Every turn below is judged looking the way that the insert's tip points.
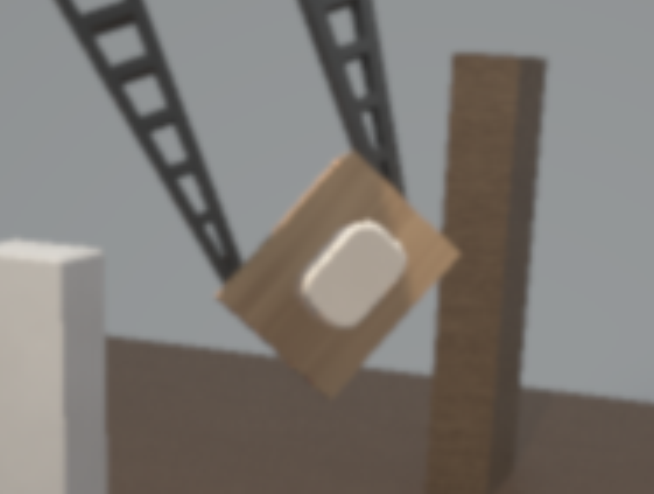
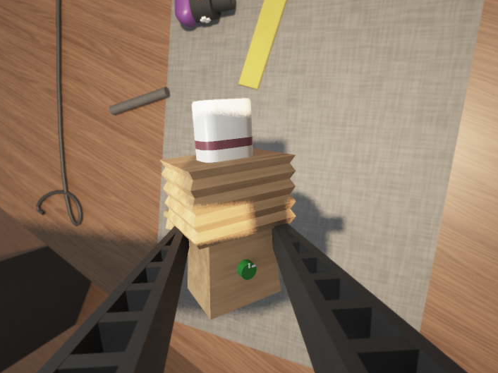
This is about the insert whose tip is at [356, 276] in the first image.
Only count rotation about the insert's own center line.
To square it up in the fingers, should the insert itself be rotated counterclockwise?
yes
